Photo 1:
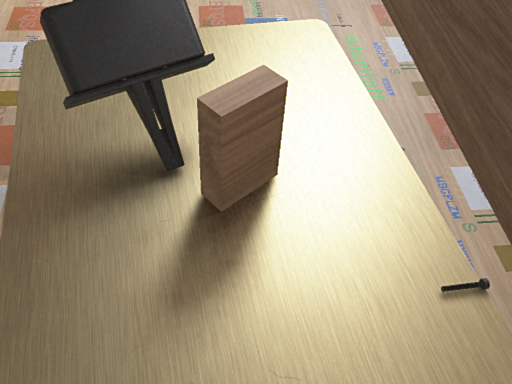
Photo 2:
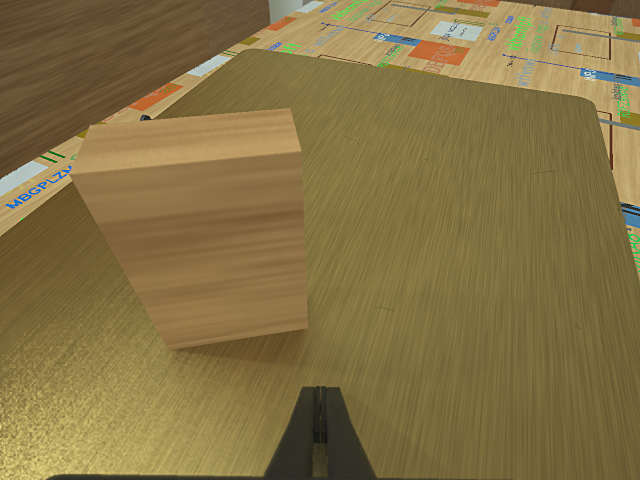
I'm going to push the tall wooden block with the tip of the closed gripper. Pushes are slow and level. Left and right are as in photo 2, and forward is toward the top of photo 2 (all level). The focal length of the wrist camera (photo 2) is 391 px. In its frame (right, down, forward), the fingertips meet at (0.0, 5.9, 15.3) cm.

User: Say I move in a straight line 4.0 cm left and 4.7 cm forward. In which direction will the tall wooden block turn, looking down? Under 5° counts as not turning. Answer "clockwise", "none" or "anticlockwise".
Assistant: anticlockwise

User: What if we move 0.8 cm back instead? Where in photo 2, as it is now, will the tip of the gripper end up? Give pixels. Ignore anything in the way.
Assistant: (320, 412)

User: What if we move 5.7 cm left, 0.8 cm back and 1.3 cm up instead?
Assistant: (159, 399)
